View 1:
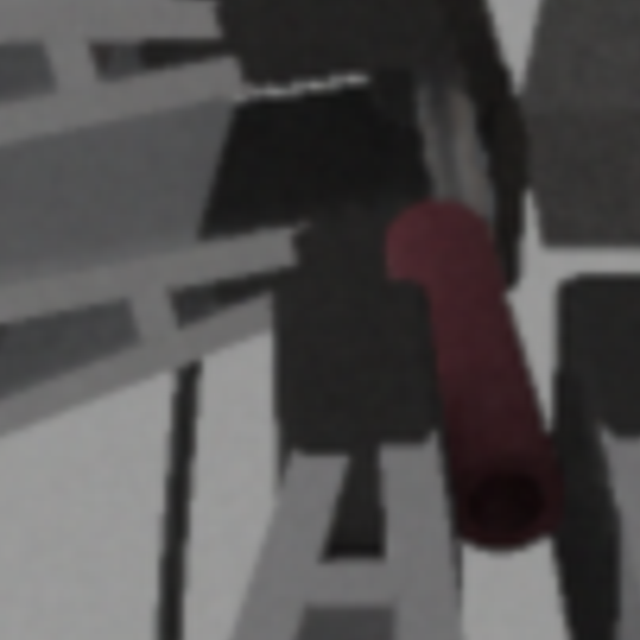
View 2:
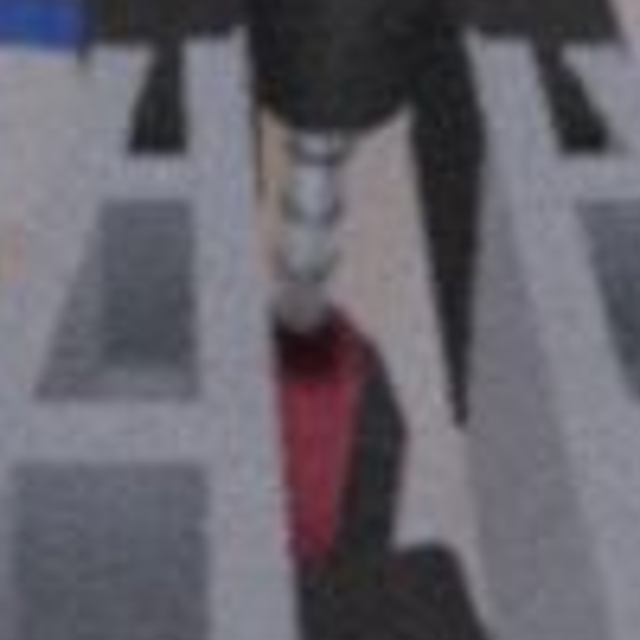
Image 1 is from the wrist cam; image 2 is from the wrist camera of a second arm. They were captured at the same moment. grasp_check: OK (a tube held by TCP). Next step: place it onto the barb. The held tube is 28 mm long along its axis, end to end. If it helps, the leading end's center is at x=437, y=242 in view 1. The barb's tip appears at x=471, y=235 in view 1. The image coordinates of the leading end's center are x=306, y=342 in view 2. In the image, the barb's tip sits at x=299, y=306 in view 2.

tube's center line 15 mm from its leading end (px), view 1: x=472, y=373
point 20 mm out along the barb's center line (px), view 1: x=510, y=415
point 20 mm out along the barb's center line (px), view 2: x=278, y=491
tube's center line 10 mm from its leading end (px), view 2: x=293, y=432
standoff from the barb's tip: 0.3 mm
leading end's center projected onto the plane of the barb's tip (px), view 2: x=306, y=339
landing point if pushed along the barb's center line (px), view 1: x=436, y=240

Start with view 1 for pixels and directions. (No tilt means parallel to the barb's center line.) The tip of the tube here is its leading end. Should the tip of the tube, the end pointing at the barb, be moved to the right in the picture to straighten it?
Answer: Yes

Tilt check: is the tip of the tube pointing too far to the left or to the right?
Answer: left

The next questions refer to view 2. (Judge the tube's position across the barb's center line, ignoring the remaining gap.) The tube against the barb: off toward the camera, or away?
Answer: toward the camera

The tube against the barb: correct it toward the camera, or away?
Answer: away

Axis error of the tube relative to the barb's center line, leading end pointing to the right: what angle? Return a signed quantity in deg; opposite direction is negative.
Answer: 1

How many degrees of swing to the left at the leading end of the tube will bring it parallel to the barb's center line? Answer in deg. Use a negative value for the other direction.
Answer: 1
